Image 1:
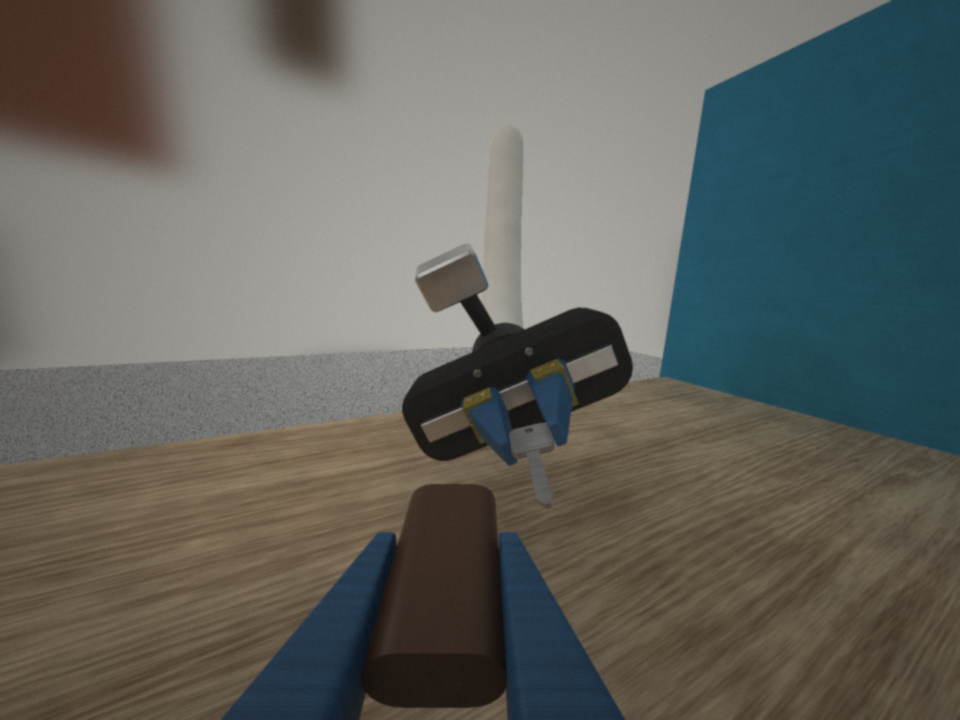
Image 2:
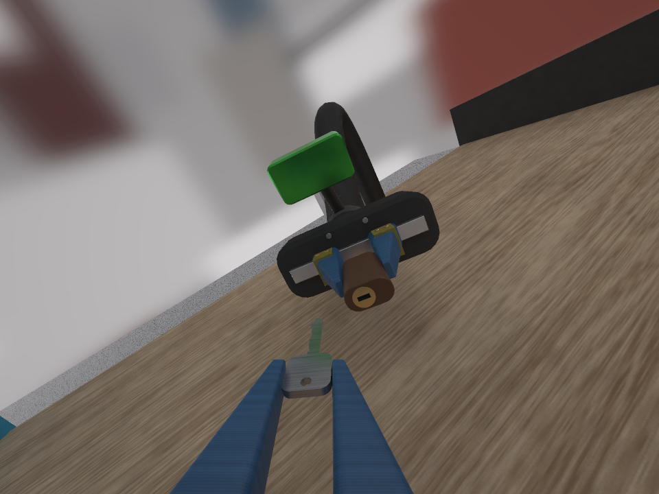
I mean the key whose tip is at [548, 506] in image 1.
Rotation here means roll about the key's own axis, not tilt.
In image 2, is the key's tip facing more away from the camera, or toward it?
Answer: Away

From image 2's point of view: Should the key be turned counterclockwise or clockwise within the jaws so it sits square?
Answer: Clockwise

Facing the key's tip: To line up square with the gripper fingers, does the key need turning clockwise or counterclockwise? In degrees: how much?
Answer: Counterclockwise, 9°
